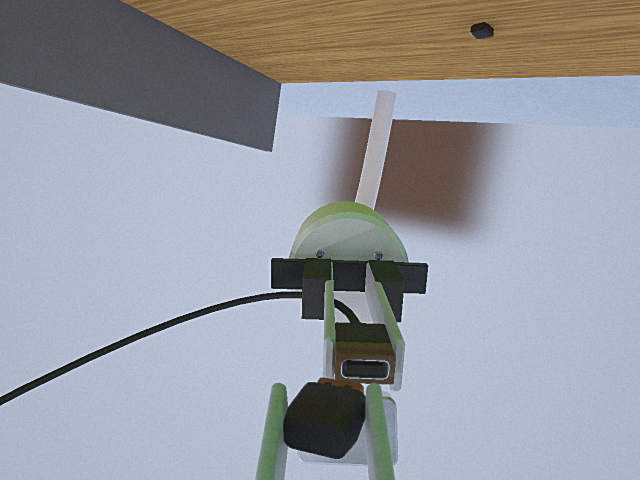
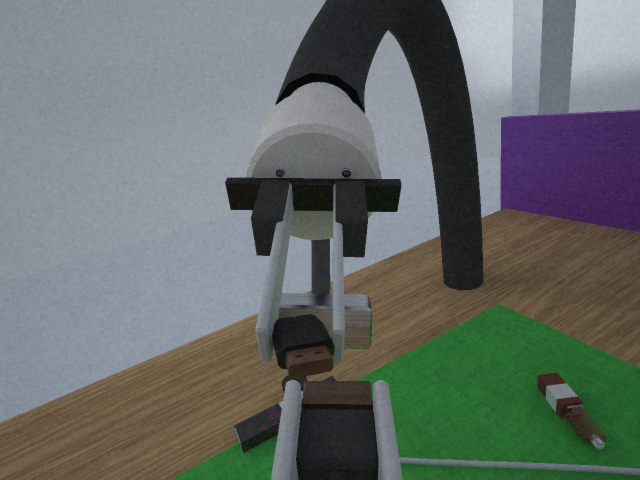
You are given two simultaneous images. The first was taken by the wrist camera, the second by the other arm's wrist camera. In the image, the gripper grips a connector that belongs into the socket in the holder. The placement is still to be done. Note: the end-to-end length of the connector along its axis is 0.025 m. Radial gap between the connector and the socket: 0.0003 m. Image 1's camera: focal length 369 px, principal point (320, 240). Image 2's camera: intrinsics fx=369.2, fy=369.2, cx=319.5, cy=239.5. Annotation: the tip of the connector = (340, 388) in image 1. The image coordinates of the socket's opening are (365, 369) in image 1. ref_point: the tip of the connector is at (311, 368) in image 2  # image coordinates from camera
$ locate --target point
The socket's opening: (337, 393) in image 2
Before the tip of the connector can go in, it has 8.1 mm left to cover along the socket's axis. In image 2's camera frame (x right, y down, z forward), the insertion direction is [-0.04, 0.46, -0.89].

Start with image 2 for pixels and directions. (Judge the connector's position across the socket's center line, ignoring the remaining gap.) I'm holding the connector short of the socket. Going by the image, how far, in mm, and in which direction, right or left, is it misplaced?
8.1 mm, left
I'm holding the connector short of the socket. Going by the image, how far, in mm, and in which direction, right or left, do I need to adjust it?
8.1 mm, right
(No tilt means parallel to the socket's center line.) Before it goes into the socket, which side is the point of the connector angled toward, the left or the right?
It's angled toward the right.
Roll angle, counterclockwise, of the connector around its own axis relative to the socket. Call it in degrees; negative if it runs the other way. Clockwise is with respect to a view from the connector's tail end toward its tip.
3
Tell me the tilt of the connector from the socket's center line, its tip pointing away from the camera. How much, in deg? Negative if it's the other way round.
-8
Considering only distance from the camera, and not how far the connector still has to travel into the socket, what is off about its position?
It is too close to the camera
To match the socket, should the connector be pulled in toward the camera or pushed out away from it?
Pushed out
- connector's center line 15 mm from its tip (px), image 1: (325, 416)
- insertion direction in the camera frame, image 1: [0.02, -0.23, 0.97]
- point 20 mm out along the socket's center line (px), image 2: (337, 345)
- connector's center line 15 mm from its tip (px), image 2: (301, 340)
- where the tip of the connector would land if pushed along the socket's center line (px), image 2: (309, 389)
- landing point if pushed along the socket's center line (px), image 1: (340, 373)
